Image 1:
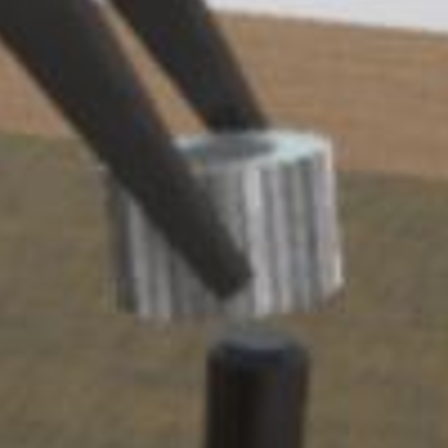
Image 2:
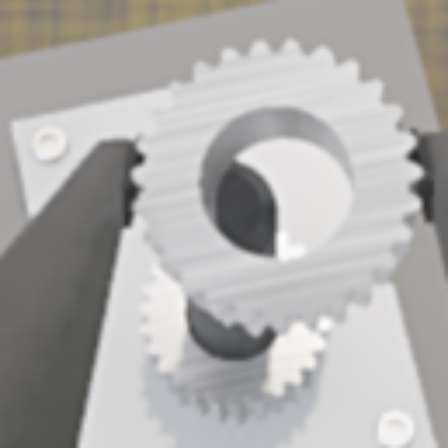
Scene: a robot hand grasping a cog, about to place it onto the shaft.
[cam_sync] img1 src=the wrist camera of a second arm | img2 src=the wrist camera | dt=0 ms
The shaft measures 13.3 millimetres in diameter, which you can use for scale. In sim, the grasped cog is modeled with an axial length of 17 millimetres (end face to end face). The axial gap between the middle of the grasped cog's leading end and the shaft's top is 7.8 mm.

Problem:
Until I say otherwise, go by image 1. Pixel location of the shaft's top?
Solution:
(259, 336)
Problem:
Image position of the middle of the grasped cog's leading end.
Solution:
(229, 292)
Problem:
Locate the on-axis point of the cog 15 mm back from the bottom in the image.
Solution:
(217, 170)
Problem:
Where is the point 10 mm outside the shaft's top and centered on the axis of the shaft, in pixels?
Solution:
(263, 260)
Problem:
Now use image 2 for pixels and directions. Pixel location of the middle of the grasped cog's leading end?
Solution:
(284, 207)
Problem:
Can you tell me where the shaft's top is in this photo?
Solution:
(220, 207)
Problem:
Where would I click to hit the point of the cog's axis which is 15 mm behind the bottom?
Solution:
(277, 185)
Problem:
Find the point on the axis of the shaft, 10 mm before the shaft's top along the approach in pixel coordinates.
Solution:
(216, 179)
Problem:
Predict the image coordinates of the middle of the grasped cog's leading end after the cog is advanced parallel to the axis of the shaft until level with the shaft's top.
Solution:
(284, 228)
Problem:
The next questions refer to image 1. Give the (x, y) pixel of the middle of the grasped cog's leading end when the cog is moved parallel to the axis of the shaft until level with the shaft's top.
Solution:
(226, 352)
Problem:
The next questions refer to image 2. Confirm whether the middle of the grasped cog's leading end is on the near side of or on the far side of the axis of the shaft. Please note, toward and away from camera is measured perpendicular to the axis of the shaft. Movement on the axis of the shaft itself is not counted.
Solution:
Near side
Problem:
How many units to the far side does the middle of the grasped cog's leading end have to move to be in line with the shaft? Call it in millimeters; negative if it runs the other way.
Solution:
3
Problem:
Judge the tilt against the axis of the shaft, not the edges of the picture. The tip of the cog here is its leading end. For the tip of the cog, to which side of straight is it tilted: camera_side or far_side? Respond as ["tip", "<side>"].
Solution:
["tip", "far_side"]
